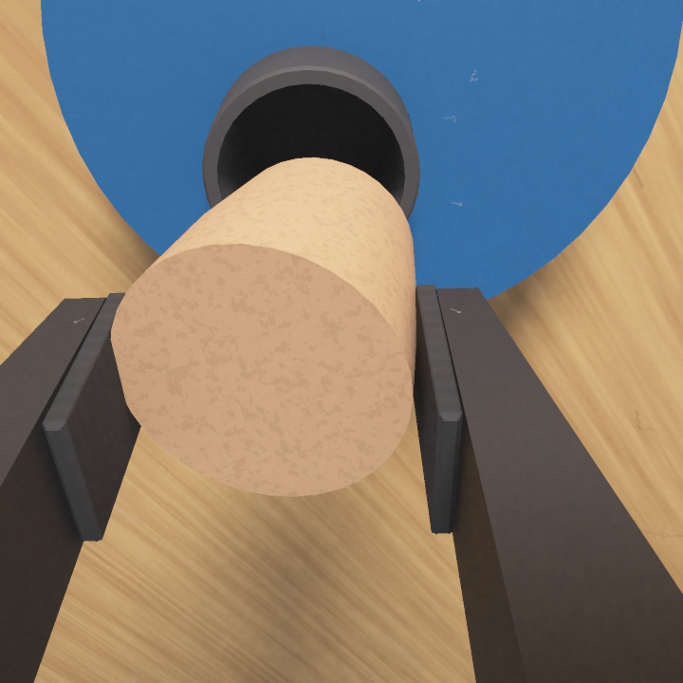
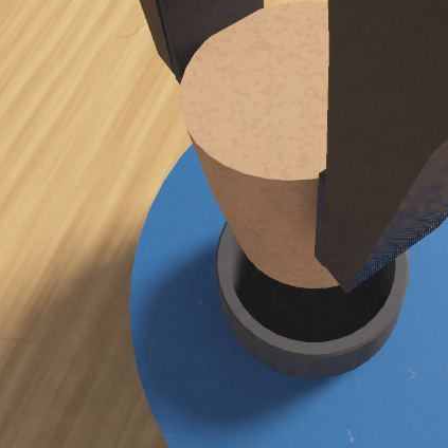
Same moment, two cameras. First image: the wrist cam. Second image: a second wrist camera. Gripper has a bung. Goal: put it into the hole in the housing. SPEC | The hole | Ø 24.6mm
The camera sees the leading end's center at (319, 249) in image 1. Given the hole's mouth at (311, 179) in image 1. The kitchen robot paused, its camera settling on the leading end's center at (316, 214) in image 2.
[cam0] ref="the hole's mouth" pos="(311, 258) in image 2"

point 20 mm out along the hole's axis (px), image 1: (305, 249)
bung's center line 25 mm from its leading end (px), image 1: (257, 384)
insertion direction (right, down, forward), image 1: [0.00, -0.56, 0.83]
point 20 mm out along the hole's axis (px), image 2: (314, 198)
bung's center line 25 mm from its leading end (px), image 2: (298, 81)
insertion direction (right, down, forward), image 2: [0.03, 0.58, 0.82]
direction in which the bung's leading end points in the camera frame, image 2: [0.13, 0.69, 0.71]
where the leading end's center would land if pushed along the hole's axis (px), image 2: (313, 269)
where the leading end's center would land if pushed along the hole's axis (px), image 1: (322, 185)

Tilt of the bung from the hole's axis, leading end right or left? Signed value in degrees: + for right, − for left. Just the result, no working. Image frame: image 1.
+10

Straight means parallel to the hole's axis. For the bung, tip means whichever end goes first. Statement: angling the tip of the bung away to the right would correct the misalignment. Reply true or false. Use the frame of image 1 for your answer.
false

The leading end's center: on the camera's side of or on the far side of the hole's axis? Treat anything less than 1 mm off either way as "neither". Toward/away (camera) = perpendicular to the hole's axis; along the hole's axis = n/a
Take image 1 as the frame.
neither

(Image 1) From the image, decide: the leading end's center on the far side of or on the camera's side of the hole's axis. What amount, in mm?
far side, 0.6 mm

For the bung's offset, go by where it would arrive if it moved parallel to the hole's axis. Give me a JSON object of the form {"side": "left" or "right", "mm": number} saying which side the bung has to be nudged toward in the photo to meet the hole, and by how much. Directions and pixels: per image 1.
{"side": "left", "mm": 1.5}

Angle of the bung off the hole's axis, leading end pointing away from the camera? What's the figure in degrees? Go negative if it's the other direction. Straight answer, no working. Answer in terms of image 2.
-8
